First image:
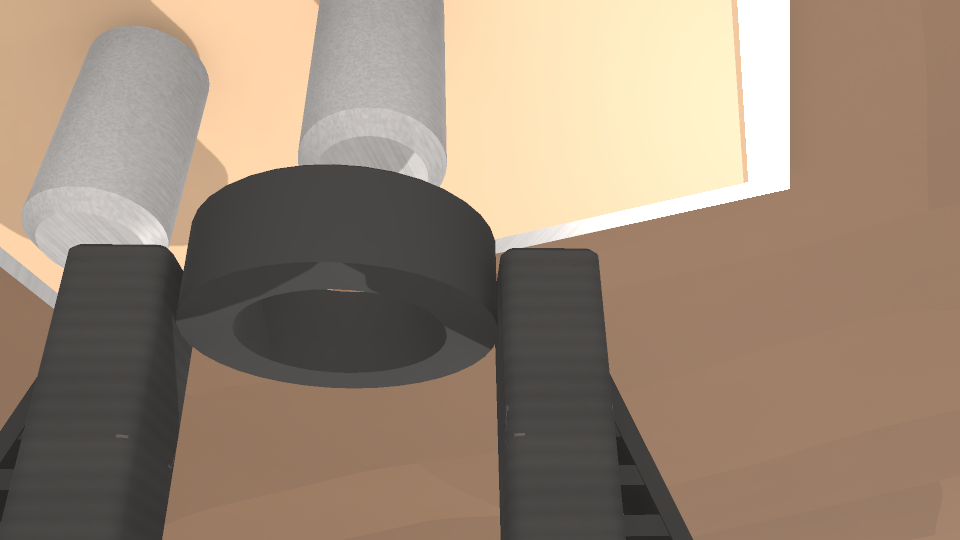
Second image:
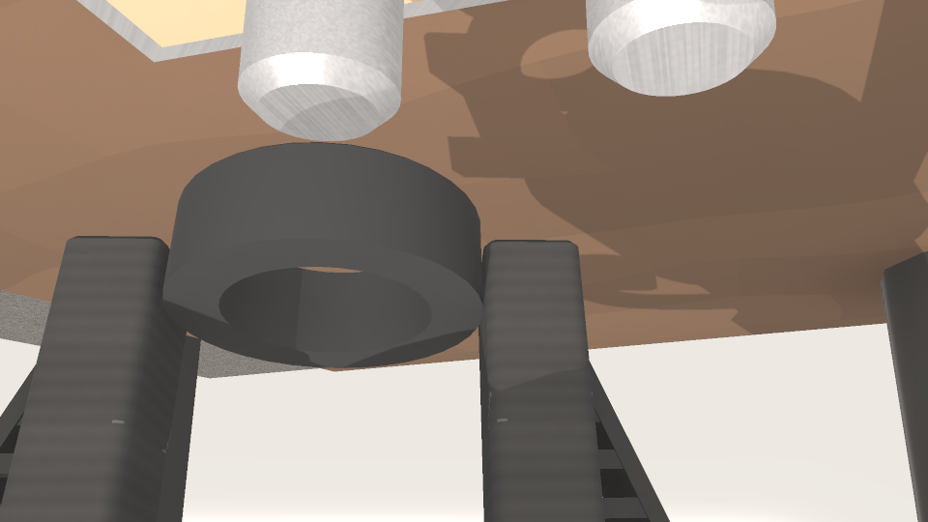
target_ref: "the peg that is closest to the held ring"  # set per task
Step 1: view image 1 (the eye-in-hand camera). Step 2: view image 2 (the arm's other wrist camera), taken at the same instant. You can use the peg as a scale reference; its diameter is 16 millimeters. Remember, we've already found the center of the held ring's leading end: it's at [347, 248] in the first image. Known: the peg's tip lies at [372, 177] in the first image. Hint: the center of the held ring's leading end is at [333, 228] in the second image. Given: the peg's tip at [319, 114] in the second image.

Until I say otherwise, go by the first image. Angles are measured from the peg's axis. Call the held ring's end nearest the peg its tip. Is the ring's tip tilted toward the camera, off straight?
Yes.
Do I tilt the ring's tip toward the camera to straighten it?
No.
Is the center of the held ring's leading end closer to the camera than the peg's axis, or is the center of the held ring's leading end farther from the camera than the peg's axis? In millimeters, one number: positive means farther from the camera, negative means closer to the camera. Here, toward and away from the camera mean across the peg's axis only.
-2
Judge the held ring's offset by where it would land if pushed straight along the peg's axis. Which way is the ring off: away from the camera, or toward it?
toward
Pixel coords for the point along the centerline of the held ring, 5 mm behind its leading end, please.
[344, 294]
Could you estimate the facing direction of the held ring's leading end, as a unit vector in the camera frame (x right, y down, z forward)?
[-0.02, -0.88, 0.47]
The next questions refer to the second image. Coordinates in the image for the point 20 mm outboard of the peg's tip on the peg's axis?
[306, 311]
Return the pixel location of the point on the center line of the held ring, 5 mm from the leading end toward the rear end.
[330, 274]
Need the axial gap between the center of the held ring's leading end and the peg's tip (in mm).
11 mm
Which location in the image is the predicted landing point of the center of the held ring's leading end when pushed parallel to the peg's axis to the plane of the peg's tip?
[339, 123]
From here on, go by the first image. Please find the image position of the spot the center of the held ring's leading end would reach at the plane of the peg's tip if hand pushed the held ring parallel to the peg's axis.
[354, 165]
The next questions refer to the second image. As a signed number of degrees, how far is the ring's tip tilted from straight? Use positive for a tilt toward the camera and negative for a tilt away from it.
-10.4°
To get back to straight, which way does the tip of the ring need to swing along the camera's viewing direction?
Toward the camera
